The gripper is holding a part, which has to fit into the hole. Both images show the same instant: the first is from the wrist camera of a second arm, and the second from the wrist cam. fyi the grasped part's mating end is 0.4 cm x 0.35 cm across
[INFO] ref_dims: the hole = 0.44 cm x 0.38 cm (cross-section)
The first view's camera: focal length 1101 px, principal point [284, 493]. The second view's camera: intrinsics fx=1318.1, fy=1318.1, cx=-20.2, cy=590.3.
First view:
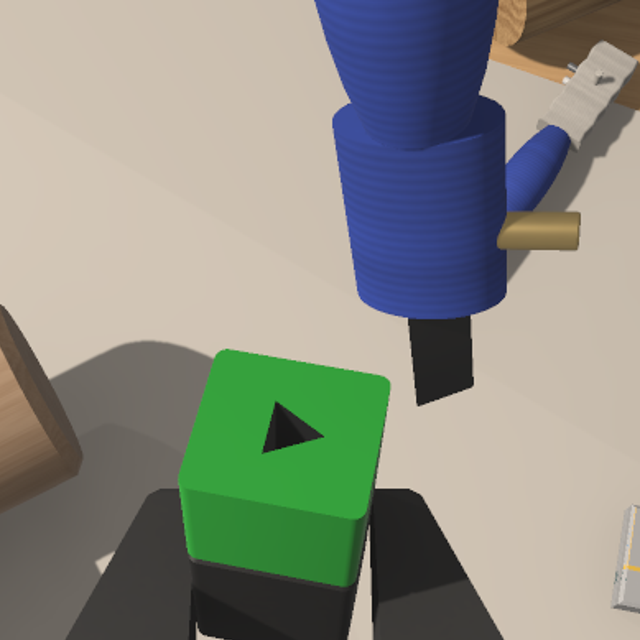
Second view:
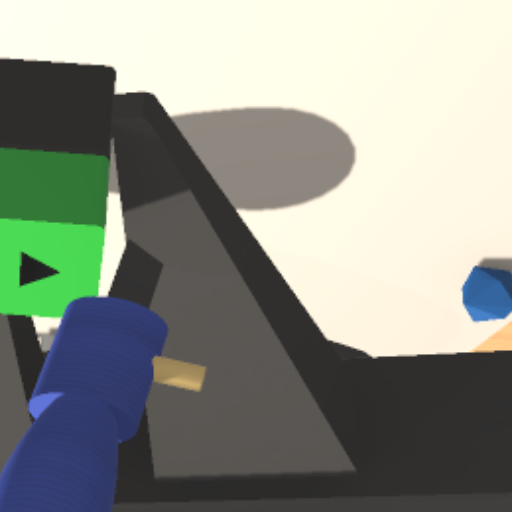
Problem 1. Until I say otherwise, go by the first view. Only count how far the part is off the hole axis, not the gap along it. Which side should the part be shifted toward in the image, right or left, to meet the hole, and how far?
Left, 9.6 mm
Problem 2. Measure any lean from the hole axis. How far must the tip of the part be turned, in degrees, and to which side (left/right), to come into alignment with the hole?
11 degrees, left
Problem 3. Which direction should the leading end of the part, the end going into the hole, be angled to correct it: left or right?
left
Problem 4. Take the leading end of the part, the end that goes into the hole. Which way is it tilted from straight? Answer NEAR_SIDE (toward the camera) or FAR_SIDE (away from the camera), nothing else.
NEAR_SIDE
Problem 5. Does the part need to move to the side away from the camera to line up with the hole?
No
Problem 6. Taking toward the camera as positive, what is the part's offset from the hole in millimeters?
-3.6 mm
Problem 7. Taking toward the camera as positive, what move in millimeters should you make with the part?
3.6 mm
